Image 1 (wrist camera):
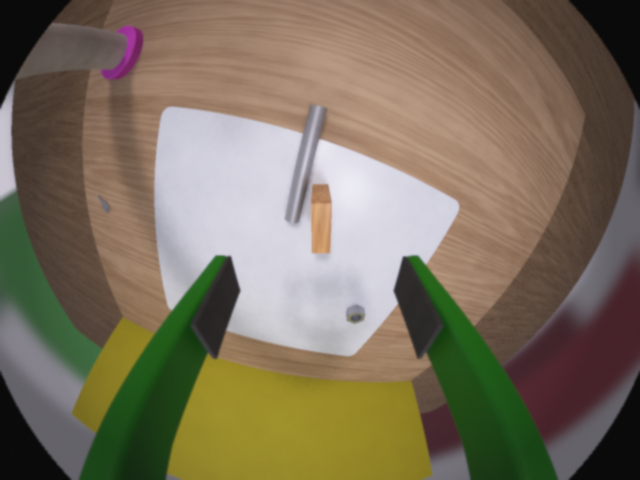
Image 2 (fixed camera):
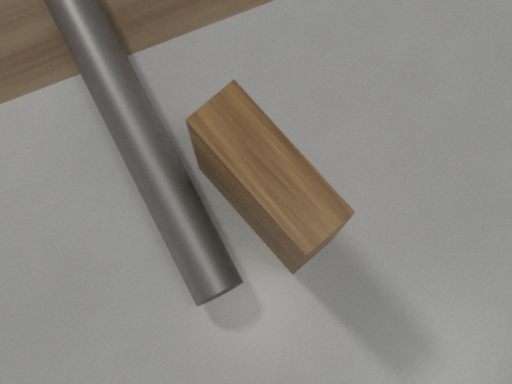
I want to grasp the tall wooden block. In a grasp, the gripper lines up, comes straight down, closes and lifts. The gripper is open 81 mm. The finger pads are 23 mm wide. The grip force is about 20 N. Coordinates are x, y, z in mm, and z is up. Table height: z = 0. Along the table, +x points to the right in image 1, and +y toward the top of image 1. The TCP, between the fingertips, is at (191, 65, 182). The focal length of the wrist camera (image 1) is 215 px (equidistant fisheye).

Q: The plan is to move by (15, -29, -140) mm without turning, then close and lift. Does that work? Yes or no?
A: Yes

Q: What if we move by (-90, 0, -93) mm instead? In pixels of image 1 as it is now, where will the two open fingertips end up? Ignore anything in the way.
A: (185, 210) and (261, 206)

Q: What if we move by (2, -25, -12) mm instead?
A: (254, 293) and (386, 293)

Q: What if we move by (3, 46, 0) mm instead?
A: (222, 184) and (421, 185)

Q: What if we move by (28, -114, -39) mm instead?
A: (305, 338) and (386, 335)
